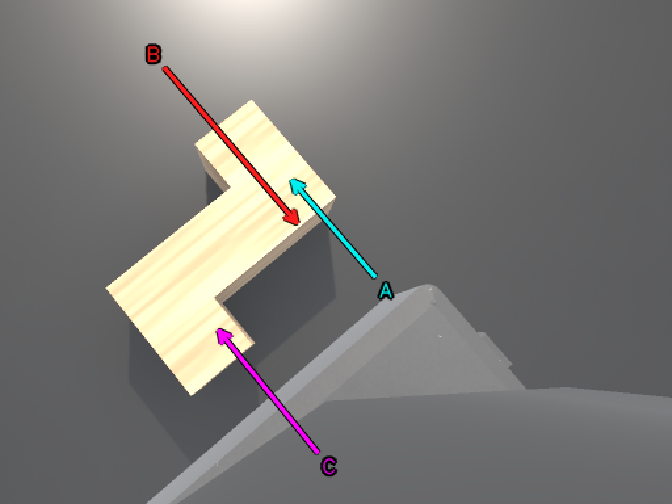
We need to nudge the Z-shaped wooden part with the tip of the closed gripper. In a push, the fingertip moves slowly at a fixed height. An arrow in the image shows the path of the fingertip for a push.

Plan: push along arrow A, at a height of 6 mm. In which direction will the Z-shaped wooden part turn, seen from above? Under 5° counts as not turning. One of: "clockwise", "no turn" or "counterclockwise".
counterclockwise
